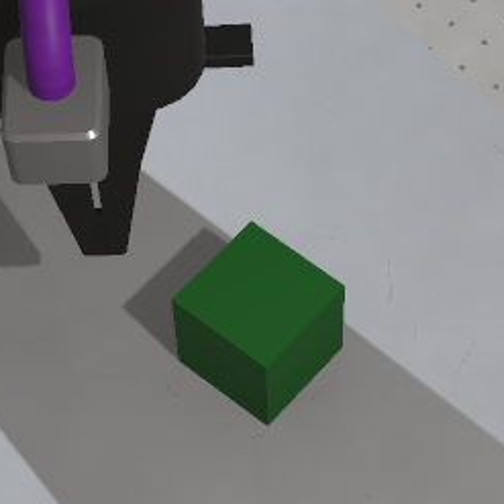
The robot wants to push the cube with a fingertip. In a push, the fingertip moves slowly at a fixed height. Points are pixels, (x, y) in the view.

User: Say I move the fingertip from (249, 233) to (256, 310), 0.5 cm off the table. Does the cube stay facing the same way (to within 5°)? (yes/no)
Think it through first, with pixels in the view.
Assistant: In the view, it goes mostly down.
The center of mass is at (259, 324). Projected to the push's height, it's at (260, 348).
The push's line passes through the center of mass.
Pushing down, through the center of mass, slides it with almost no turn.
Answer: yes
